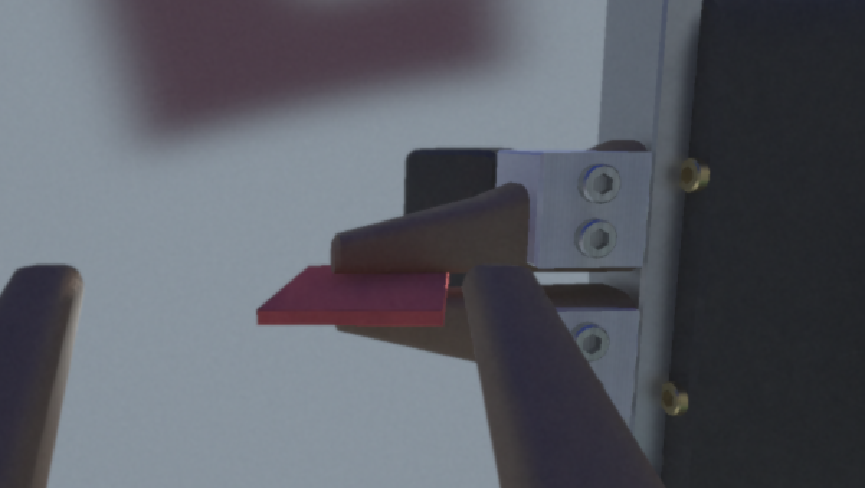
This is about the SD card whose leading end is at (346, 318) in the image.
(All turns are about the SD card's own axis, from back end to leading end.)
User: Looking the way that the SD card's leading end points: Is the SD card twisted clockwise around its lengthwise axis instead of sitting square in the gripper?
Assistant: yes
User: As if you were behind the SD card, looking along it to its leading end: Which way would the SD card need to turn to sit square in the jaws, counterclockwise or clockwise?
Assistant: counterclockwise
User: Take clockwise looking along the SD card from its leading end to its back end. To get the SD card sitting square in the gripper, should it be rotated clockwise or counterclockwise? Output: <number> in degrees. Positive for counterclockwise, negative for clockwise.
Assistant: -4
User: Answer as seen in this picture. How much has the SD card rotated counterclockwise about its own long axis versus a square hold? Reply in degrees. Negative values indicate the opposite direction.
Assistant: 4
